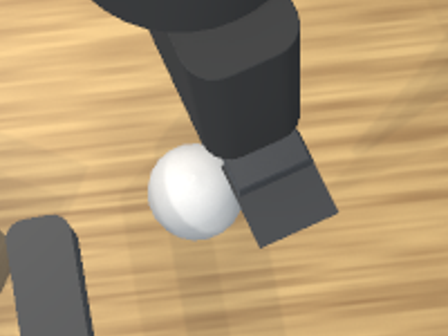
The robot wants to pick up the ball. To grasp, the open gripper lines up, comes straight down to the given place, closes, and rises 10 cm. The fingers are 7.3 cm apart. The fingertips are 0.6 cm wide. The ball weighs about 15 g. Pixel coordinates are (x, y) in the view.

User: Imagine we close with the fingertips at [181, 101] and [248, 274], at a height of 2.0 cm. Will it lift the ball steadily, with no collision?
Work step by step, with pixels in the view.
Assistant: Way in: clear.
The fingers overlap it by 1.5 cm from their tips.
Width at the pads: 3.3 cm
Once gripped, the pads press on it about 20° from head-on.
Weight: about 15 g
Center of mass: [195, 192], 0.7 cm horizontally from the middle of where it's gripped
The pads can hold that.
Answer: Yes.
